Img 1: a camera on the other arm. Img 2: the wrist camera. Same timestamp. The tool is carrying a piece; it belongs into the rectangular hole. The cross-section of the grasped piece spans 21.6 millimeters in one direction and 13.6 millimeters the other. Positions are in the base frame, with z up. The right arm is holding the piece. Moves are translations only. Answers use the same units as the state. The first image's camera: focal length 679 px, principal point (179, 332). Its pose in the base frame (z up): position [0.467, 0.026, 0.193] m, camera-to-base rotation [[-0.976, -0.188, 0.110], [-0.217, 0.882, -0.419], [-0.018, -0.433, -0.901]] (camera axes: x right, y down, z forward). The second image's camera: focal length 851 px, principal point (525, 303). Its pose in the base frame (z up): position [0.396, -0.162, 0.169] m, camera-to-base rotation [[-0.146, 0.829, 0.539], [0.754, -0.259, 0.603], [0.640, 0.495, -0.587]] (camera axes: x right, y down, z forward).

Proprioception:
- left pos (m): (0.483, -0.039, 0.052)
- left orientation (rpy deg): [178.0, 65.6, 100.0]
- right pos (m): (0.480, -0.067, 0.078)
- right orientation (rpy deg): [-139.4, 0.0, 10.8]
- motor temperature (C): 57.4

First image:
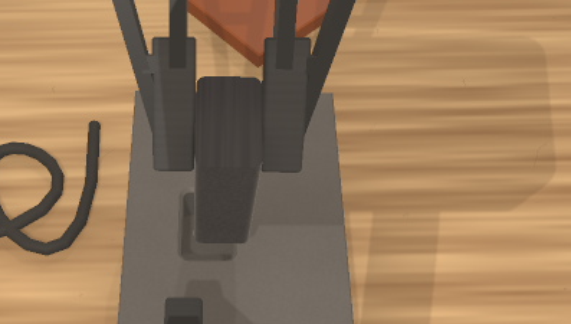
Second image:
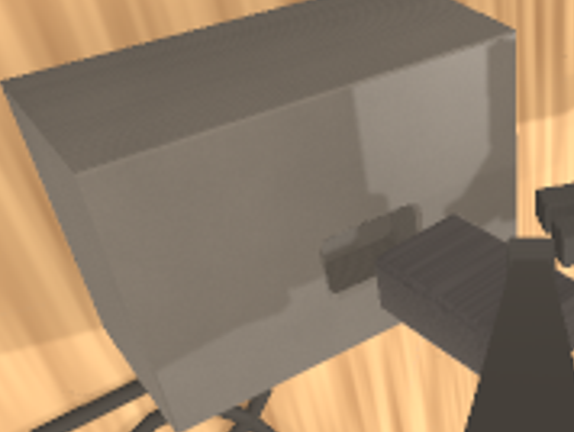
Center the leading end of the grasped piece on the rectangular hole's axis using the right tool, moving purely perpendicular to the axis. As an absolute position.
(0.484, -0.069, 0.078)
